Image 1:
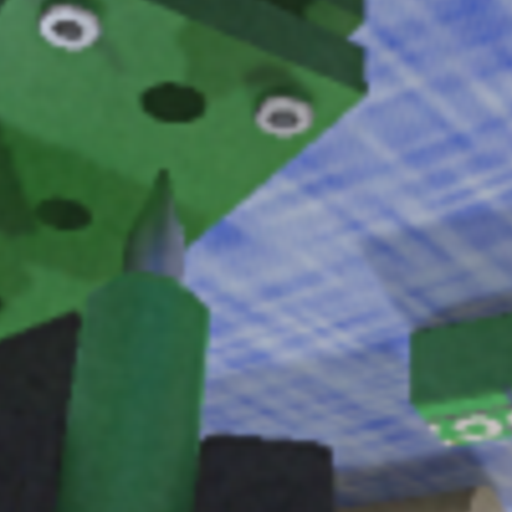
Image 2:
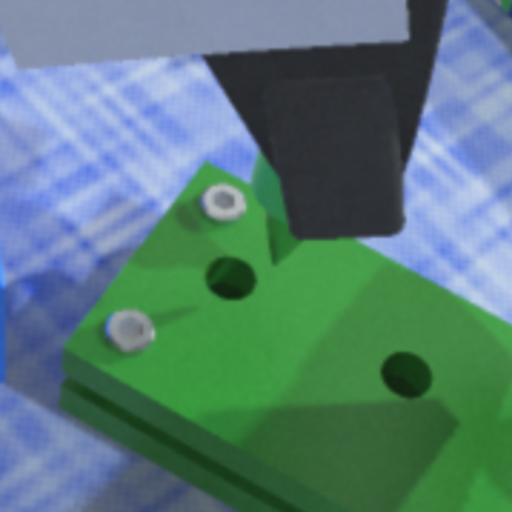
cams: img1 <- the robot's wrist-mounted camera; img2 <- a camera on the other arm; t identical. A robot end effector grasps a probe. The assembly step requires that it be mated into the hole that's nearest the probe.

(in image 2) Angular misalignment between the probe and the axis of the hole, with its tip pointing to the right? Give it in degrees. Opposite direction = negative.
-1.4
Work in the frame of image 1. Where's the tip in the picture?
[164, 170]
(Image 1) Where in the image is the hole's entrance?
[173, 103]
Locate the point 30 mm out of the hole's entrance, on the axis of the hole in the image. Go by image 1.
[142, 396]
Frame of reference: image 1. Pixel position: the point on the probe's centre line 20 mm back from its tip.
[141, 363]
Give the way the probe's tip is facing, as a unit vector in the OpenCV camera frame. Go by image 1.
[0.10, -0.76, 0.64]
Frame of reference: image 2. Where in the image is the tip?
[274, 262]
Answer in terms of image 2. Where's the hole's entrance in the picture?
[230, 278]
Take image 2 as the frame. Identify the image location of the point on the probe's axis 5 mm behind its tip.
[283, 238]
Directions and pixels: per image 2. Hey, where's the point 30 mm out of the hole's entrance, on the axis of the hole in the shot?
[274, 111]
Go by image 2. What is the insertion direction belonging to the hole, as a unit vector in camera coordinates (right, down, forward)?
[-0.08, 0.53, 0.84]
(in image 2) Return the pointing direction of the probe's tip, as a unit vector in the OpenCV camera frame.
[-0.10, 0.52, 0.85]
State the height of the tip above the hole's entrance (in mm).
4.5
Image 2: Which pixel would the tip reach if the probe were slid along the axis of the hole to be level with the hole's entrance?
[268, 284]
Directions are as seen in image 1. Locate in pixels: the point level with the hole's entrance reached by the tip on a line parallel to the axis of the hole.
[168, 131]
